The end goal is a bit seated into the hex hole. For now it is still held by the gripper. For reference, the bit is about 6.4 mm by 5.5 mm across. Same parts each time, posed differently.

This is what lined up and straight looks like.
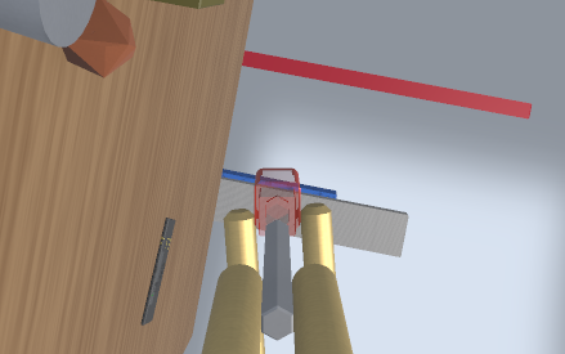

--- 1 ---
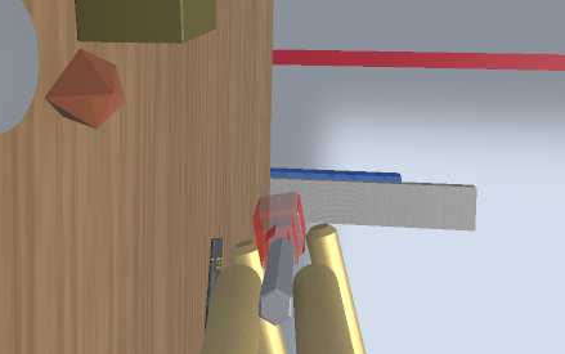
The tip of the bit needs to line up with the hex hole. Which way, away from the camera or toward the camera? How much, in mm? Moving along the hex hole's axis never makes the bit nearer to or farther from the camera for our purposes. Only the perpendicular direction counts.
away, 2.9 mm
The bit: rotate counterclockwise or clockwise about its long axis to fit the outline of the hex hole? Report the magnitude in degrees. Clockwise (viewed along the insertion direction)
counterclockwise, 10°
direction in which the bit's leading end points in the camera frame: [0.02, 0.03, 1.00]
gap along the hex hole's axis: 7.5 mm

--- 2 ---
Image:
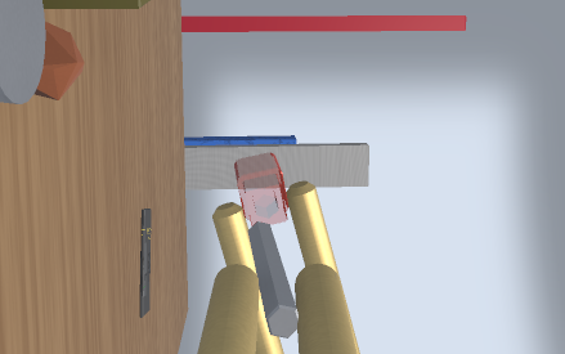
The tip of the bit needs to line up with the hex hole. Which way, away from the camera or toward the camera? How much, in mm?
toward, 1.0 mm
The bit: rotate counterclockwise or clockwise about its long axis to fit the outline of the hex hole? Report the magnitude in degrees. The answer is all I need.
clockwise, 4°
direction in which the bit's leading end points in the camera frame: [-0.14, -0.12, 0.98]
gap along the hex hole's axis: 12.4 mm

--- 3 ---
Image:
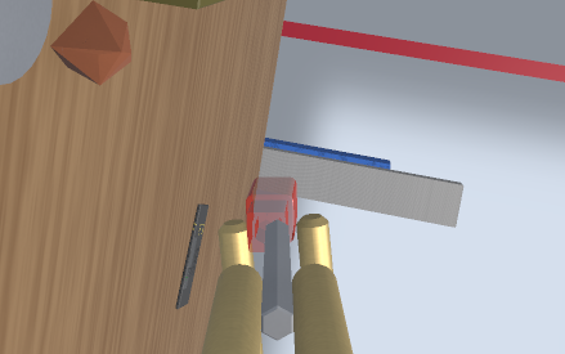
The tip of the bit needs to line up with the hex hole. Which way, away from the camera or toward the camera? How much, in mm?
away, 3.1 mm
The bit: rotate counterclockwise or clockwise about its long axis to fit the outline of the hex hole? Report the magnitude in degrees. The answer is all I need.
counterclockwise, 2°
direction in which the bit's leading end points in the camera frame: [-0.02, -0.13, 0.99]
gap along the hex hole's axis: 5.0 mm

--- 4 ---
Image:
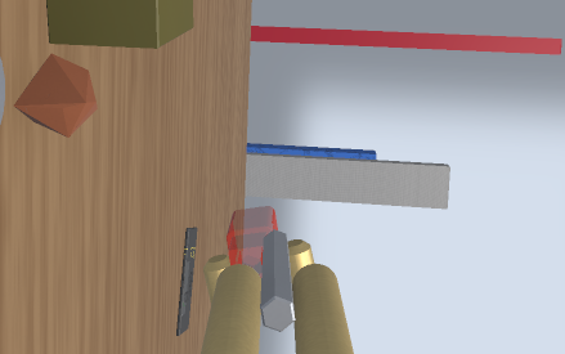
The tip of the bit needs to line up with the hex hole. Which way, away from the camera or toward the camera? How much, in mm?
away, 10.0 mm
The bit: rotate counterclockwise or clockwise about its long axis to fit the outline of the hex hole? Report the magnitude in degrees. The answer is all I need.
clockwise, 1°
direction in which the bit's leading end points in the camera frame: [-0.03, -0.04, 1.00]
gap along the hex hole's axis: 5.2 mm

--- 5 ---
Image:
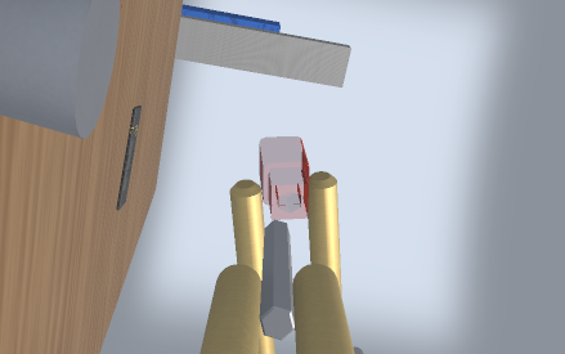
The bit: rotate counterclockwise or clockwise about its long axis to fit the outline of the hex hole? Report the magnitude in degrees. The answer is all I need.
clockwise, 13°
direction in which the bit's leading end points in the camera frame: [-0.02, -0.13, 0.99]
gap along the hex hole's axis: 11.7 mm
